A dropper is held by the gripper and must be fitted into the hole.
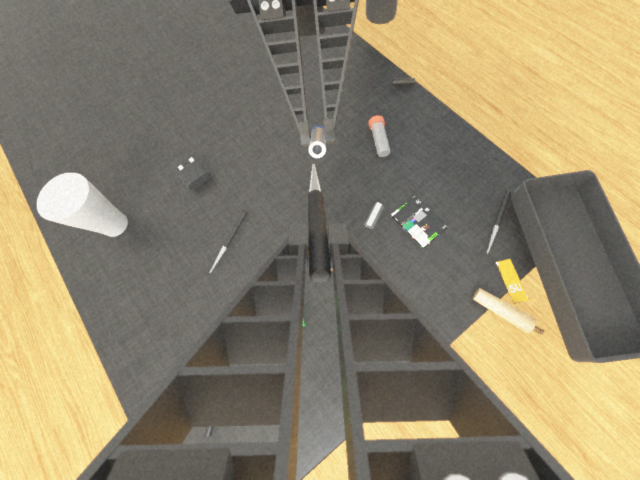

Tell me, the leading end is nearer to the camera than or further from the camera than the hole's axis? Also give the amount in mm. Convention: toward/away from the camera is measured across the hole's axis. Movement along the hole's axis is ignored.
Further, 2.3 mm
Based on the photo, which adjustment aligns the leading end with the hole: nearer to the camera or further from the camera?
Nearer
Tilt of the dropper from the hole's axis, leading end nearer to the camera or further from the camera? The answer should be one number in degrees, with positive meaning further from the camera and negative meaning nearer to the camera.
-2
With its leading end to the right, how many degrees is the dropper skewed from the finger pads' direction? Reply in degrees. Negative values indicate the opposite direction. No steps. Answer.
-2
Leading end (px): (313, 164)
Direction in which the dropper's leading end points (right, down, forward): [-0.05, -0.51, 0.86]
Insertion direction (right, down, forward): [0.00, -0.47, 0.88]
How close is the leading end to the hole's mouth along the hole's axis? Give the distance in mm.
Hard to tell from this far: roughly 16 to 41 mm. A closer look would help.
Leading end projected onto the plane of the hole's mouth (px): (314, 152)
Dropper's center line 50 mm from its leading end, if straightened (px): (310, 195)
